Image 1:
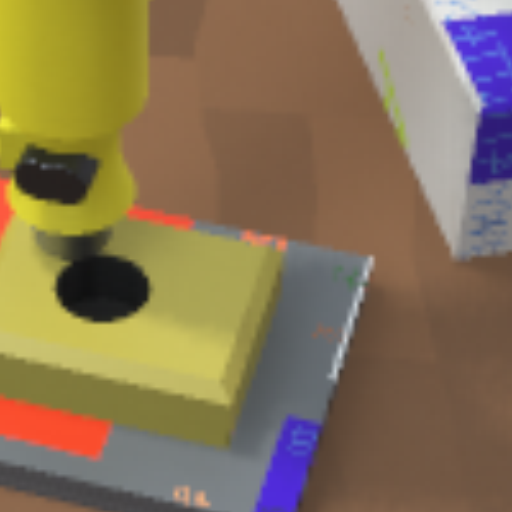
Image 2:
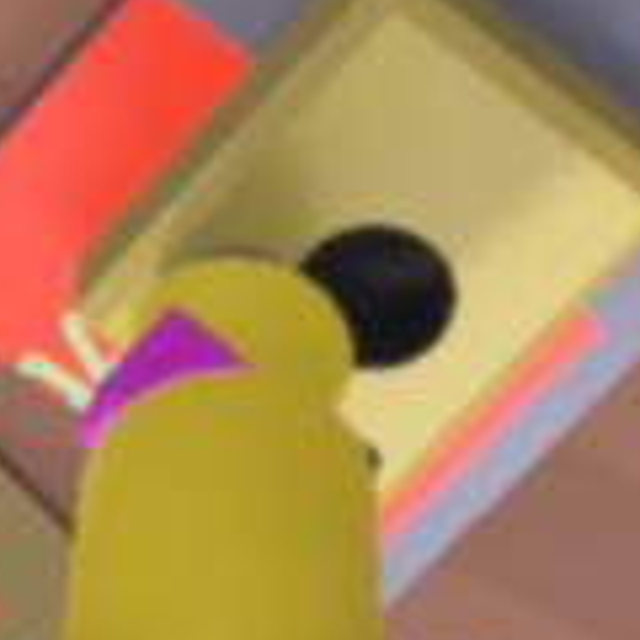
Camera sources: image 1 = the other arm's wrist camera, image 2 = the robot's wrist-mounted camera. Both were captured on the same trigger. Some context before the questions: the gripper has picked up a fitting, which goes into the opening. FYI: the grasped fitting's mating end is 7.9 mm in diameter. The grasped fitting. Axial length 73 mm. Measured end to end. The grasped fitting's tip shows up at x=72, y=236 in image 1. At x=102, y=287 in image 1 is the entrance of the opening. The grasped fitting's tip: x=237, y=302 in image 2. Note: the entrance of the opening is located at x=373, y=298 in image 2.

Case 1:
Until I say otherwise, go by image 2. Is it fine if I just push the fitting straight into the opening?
No. Move the fitting 7.5 mm right. Then push it straight in.
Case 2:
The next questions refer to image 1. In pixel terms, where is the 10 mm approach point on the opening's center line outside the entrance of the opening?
x=104, y=213
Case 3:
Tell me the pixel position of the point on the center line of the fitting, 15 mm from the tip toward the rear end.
x=71, y=120
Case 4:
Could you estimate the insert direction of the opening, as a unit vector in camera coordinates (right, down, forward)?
[0.00, 0.70, 0.71]
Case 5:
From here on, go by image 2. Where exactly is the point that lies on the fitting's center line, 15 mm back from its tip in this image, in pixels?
x=230, y=454
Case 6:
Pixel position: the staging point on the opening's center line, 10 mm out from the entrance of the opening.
x=382, y=395
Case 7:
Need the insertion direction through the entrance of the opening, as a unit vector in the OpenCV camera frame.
[0.00, -0.41, 0.91]
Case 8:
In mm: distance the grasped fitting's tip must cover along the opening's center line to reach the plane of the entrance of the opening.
0.3 mm
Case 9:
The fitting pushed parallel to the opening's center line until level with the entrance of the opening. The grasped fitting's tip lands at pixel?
x=237, y=300
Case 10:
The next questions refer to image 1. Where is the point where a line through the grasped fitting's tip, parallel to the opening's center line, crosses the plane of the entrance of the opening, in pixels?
x=72, y=238
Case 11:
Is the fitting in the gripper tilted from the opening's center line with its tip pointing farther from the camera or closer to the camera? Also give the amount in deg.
1° closer
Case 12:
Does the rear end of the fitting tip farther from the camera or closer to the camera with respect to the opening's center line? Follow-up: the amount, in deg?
1° farther
